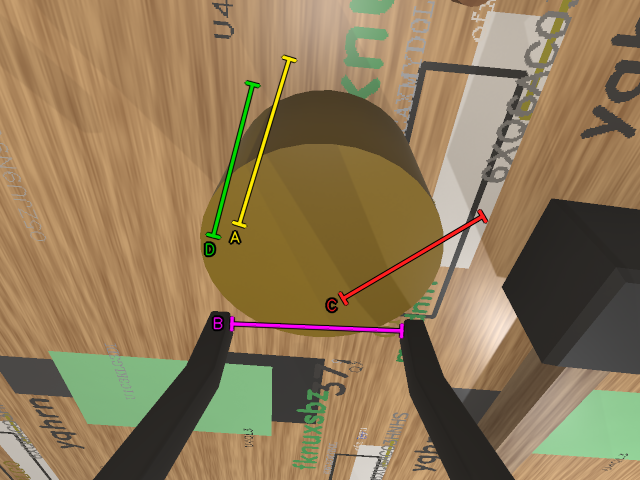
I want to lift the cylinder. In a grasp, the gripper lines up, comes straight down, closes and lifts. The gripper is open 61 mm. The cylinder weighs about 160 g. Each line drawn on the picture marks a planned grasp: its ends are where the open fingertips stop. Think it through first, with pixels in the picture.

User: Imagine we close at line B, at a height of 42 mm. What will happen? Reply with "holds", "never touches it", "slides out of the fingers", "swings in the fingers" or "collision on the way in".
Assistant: Open fingertips: (231, 323) and (401, 330)
Way in: clear.
The fingers overlap it by 5 mm from their tips.
They meet a corner or a slope.
That's too steep for friction to hold.
Answer: slides out of the fingers
